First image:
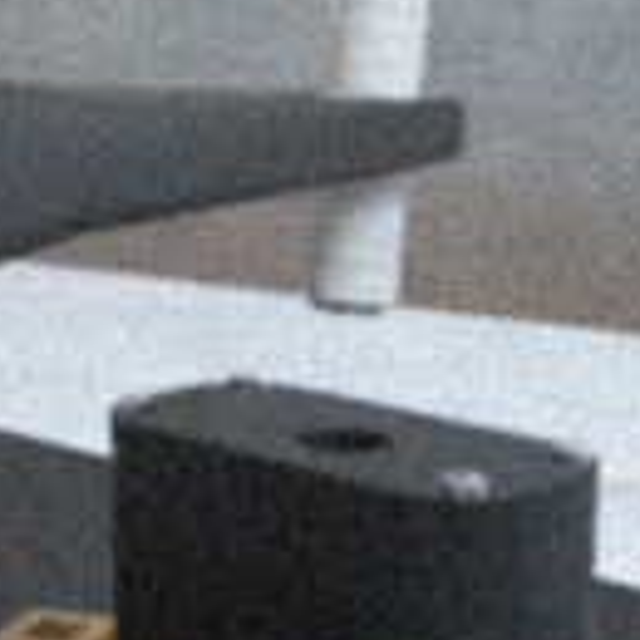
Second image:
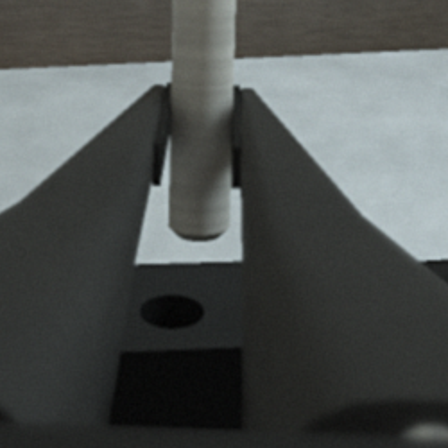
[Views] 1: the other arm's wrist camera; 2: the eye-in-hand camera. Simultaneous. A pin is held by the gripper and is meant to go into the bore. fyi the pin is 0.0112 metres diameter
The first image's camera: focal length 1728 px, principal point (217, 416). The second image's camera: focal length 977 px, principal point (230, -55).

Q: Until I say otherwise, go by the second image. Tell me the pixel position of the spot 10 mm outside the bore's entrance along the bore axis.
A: (173, 261)
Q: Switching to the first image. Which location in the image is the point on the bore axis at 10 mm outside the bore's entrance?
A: (343, 361)
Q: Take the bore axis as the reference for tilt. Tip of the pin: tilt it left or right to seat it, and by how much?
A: Right by 5°
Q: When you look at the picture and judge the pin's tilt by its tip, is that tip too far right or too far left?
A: The tip is too far left.
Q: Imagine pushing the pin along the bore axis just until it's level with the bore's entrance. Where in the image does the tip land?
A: (344, 452)
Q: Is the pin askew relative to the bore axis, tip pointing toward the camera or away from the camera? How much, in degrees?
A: Toward, 5°
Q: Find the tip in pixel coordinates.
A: (345, 312)
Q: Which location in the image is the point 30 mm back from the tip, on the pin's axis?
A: (372, 56)
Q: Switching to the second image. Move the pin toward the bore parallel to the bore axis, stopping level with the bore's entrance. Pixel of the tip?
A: (195, 322)
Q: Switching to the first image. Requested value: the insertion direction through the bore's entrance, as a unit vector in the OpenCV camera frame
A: [0.01, 0.97, 0.23]
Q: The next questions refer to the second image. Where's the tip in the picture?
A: (198, 234)
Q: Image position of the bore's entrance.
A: (172, 311)
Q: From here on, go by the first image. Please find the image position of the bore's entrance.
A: (342, 440)
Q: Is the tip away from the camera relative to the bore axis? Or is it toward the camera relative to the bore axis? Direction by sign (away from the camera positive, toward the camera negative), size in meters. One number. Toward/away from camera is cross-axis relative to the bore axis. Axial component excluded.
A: -0.0058
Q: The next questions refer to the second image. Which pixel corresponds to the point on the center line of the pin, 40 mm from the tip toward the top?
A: (204, 13)
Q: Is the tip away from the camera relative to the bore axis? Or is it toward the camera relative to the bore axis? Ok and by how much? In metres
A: Toward, 0.0037 m
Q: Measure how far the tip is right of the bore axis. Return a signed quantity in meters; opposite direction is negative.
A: 0.0044
